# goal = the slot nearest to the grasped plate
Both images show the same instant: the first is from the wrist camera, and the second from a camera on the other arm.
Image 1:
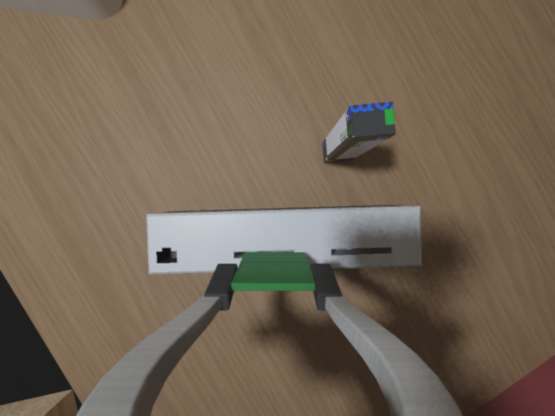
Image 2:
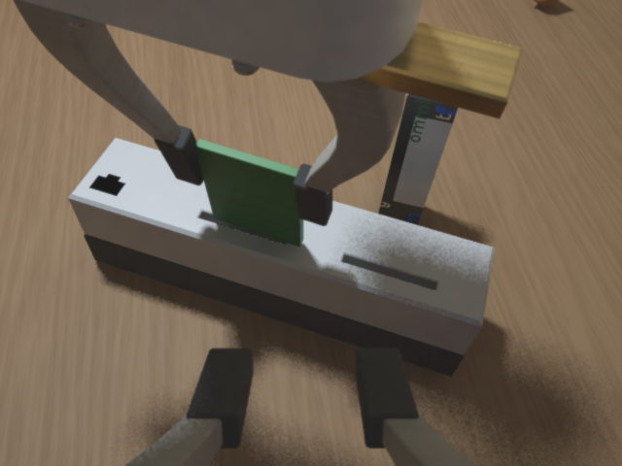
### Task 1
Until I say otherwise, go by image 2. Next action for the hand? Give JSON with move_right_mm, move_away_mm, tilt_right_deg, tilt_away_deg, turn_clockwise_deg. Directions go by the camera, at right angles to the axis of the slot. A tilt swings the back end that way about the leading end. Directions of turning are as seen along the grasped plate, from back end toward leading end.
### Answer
{"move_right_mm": -5.7, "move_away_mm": 2.7, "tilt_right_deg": 3, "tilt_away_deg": 6, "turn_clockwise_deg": -2}
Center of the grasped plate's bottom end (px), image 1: (274, 254)
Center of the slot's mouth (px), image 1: (264, 254)
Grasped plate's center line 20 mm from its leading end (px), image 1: (274, 266)
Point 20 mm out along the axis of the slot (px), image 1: (262, 262)
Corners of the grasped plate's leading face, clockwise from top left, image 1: (244, 251), (304, 252), (304, 257), (244, 257)
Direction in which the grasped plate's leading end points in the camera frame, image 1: [0.01, -0.13, 0.99]
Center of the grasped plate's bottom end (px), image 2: (258, 229)
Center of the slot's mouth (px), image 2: (242, 226)
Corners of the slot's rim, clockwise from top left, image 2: (202, 210), (288, 236), (285, 243), (197, 217)
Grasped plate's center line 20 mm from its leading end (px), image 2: (254, 200)
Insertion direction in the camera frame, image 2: [-0.06, 0.59, 0.80]
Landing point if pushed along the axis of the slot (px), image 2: (258, 231)
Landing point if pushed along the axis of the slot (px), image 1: (274, 254)
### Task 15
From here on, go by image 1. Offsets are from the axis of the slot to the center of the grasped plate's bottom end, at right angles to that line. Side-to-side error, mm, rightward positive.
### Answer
6.3 mm
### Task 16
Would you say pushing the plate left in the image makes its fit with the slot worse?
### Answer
No
